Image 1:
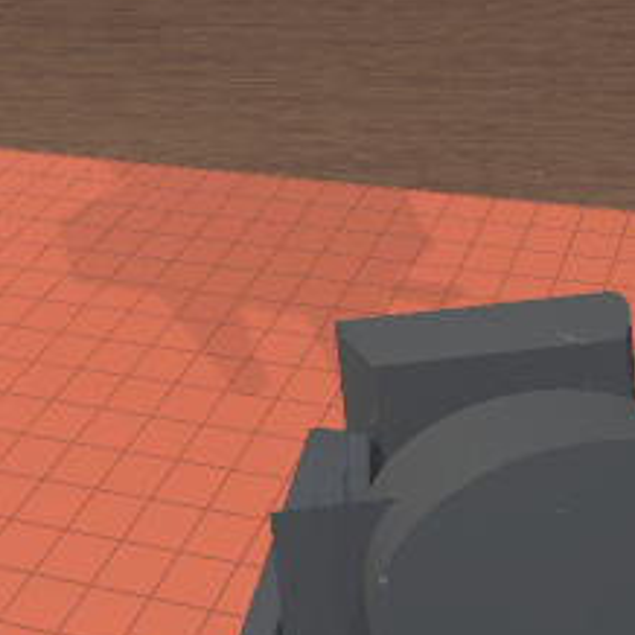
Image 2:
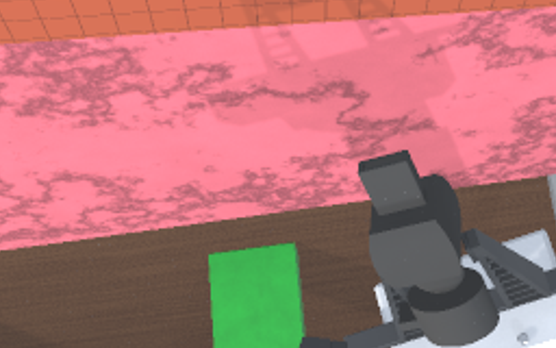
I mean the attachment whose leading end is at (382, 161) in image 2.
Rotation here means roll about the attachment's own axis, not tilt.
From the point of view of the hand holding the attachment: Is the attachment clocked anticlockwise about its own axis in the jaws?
yes
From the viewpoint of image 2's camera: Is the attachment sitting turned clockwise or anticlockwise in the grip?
clockwise
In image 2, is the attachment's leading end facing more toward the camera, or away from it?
toward
